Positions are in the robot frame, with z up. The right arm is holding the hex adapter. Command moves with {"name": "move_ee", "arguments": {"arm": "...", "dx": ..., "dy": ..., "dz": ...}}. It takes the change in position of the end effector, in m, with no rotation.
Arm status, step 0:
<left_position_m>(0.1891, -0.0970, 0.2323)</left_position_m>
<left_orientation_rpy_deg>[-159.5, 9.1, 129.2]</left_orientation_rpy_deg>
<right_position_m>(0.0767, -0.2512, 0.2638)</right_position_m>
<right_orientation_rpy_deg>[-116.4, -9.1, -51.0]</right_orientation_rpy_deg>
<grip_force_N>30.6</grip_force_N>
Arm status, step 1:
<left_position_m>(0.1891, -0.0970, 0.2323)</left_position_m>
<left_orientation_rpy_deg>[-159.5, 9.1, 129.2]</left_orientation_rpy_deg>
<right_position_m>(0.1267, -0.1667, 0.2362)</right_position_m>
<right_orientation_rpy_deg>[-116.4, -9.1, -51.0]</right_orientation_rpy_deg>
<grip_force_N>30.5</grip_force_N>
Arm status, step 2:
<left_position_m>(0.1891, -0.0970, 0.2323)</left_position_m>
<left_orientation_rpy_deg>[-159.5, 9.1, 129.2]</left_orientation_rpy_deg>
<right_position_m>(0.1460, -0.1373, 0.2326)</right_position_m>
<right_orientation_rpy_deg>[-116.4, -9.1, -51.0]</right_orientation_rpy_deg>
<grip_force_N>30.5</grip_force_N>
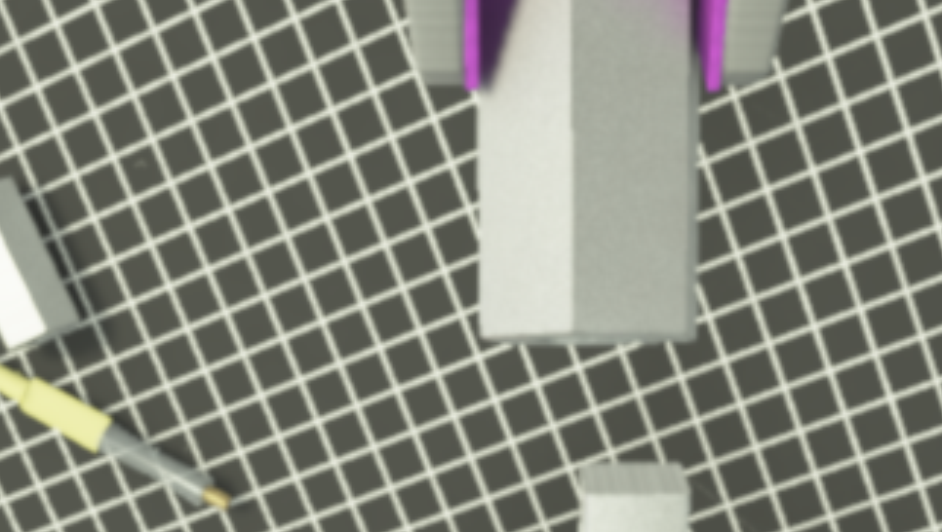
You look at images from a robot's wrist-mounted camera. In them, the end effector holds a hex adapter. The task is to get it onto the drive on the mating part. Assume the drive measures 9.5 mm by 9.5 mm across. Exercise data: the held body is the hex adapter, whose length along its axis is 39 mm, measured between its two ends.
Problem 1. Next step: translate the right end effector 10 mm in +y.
{"name": "move_ee", "arguments": {"arm": "right", "dx": 0.0000, "dy": 0.0100, "dz": 0.0000}}
